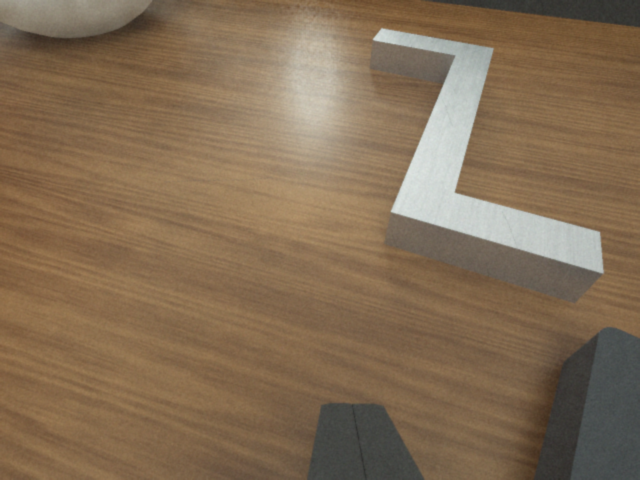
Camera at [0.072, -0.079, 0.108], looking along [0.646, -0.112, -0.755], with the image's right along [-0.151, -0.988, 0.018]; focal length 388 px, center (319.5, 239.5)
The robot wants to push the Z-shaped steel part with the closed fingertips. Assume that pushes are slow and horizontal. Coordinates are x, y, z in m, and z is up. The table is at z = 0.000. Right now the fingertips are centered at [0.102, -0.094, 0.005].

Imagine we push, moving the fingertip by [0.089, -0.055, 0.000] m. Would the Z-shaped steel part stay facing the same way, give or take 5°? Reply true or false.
true
